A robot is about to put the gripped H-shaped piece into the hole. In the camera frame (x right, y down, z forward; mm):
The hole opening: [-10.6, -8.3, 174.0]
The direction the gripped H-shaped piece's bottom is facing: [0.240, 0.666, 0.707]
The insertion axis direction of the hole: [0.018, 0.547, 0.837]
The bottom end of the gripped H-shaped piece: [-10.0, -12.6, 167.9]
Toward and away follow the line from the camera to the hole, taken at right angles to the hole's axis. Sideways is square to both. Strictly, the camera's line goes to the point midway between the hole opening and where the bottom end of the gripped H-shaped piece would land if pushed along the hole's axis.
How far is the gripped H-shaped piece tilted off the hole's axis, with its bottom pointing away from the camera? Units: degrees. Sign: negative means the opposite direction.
-12
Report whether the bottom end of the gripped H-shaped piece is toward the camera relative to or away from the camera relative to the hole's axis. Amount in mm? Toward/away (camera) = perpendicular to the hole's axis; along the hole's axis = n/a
Away, 0.2 mm
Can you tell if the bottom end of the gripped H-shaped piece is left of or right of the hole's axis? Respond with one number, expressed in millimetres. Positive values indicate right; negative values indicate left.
0.7
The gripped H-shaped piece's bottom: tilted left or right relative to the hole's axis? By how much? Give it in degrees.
Right, 12 degrees
